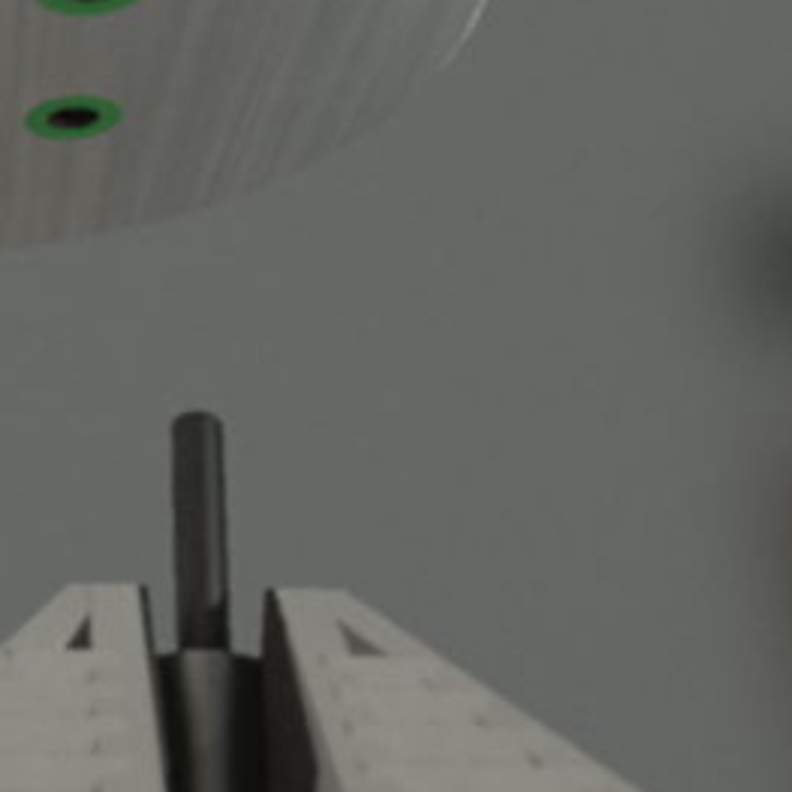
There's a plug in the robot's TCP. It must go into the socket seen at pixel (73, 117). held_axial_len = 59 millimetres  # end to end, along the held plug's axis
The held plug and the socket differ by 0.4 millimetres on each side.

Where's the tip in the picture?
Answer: [196, 417]
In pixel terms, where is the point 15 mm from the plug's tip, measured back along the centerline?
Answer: [202, 617]
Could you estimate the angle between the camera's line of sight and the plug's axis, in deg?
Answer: 72°
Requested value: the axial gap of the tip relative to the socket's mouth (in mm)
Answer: 28.3 mm
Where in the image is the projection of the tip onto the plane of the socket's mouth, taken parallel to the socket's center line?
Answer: [156, 87]
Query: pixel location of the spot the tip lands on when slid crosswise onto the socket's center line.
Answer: [104, 438]
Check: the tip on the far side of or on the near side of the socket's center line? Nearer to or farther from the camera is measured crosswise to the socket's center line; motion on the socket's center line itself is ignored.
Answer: Near side
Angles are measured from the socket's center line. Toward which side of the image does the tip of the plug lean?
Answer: Right
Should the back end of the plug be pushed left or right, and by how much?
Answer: Right, 5°
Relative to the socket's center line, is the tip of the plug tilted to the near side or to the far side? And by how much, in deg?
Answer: Far side, 4°
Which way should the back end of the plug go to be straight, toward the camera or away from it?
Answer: Away from the camera, by 4°.
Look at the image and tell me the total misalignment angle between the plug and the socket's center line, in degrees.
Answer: 7°
